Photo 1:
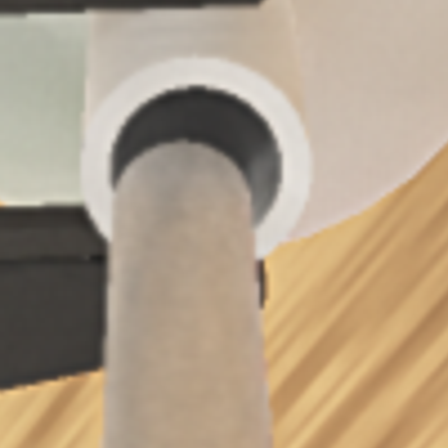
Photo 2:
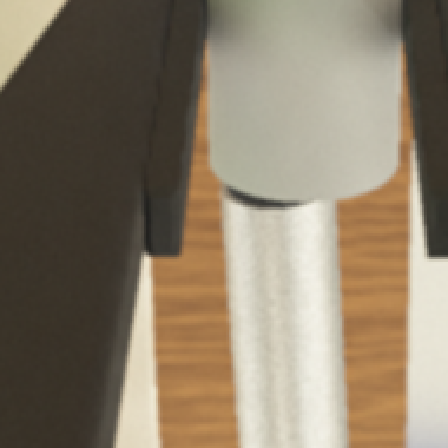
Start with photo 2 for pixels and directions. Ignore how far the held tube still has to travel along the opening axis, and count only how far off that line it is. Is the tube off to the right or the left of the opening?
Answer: It's off to the left.

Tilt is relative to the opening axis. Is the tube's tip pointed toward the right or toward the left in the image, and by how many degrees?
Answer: Toward the left, 3°

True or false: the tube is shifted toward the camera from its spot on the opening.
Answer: True

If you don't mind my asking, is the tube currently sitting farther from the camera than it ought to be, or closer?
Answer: closer
